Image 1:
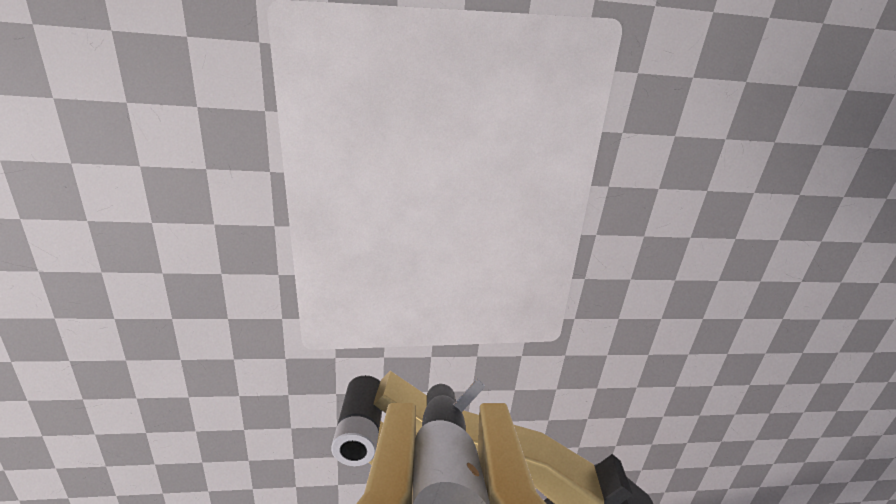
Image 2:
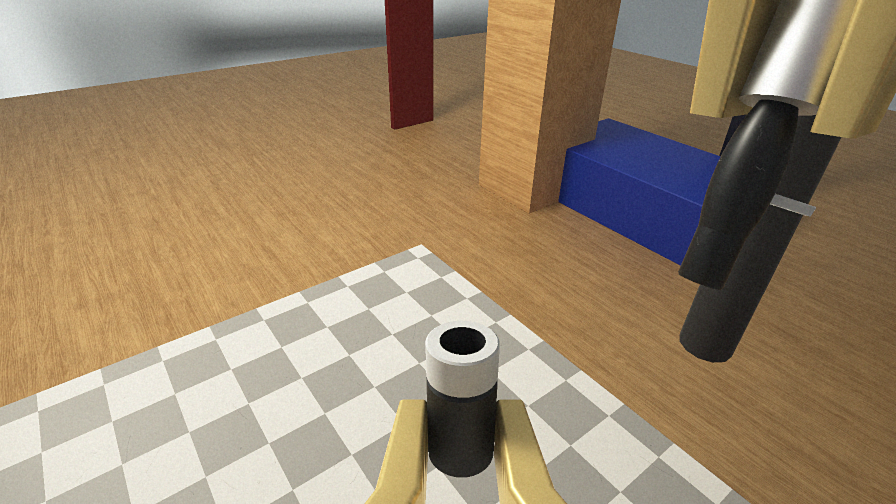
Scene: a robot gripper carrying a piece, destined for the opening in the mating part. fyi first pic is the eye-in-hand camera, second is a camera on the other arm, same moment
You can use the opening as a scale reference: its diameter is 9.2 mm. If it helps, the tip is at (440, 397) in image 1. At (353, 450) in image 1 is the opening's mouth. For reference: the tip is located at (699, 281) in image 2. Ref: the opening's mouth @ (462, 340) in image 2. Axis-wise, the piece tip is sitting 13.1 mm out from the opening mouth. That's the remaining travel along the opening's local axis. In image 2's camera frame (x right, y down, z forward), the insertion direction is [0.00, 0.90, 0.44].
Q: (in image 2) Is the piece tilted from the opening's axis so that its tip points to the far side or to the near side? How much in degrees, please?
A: 17 degrees to the near side

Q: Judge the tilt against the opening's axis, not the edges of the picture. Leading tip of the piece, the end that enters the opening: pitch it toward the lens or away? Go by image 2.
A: Away

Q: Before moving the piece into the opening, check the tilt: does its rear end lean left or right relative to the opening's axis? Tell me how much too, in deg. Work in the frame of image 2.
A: 13 degrees right

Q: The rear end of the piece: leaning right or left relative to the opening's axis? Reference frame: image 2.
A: Right

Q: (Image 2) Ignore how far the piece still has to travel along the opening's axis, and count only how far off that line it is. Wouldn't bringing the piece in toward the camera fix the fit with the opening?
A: Yes

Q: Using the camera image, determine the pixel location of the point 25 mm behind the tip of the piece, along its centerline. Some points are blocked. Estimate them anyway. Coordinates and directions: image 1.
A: (444, 434)

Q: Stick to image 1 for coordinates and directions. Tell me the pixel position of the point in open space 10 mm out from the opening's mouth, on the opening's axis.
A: (348, 475)

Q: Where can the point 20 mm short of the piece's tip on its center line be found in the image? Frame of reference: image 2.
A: (745, 178)

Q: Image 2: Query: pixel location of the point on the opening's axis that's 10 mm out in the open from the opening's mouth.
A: (463, 296)

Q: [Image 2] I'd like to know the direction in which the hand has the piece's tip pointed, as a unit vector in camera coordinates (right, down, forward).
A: [-0.30, 0.93, 0.22]

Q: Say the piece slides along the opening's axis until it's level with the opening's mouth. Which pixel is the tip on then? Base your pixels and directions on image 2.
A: (684, 339)

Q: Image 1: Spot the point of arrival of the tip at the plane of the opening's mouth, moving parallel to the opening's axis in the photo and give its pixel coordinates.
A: (440, 368)
